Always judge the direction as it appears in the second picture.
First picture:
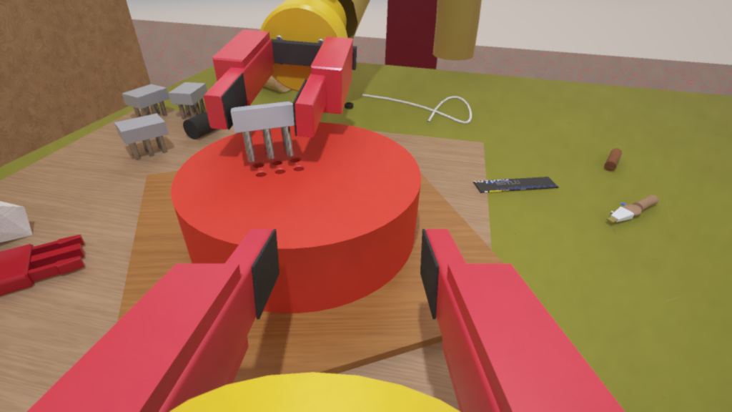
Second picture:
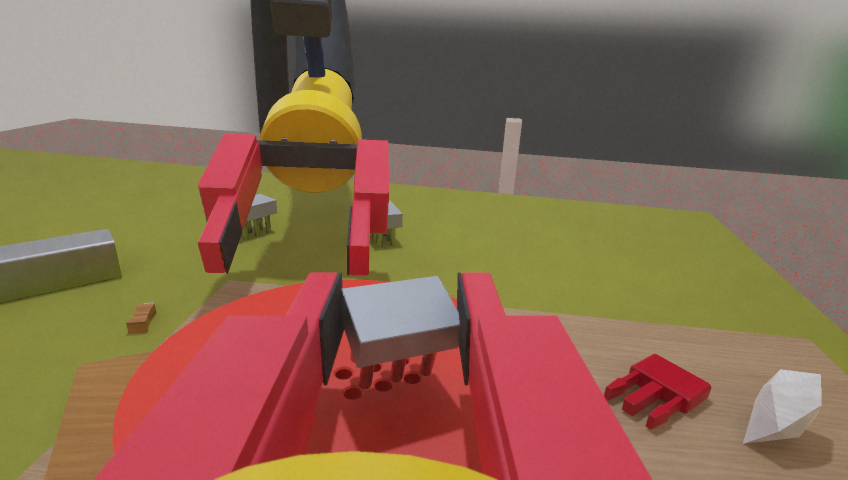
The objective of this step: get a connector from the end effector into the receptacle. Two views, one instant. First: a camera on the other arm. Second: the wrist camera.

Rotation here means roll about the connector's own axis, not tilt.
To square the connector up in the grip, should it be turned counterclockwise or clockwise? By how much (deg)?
Clockwise, 21 deg

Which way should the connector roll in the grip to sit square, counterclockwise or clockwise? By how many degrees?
Clockwise, 21 deg
